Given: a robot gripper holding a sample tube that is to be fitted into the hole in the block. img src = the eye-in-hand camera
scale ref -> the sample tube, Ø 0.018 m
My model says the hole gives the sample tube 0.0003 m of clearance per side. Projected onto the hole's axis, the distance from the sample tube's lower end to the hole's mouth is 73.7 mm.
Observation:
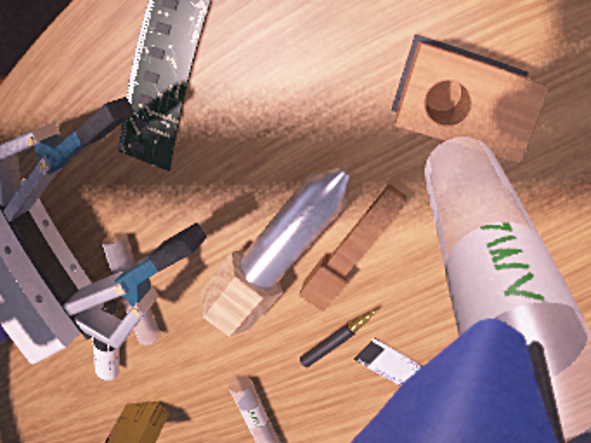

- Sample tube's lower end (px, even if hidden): [460, 169]
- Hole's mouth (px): [448, 103]
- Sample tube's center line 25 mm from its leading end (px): [480, 222]
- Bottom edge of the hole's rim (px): [448, 126]
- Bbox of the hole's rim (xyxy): [425, 81, 471, 126]
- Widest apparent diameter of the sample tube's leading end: 65 px
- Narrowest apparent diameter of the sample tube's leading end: 58 px
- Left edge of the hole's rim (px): [425, 104]
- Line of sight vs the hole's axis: 10°
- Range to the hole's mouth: 18.2 cm
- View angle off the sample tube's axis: 27°
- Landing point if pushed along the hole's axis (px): [439, 114]
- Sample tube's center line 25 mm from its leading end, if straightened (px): [475, 208]

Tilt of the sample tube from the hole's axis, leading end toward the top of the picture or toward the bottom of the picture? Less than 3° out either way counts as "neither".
Up

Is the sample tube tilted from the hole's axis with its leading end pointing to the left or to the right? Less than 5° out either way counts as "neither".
neither

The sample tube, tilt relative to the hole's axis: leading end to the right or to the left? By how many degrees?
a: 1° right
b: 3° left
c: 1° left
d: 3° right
b

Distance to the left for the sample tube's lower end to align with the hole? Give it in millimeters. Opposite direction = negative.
-3

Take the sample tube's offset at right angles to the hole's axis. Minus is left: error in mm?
-3 mm

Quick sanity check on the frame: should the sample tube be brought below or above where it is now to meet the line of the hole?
Above

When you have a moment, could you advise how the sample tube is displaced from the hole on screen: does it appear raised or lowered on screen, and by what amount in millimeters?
Lowered, 5 mm
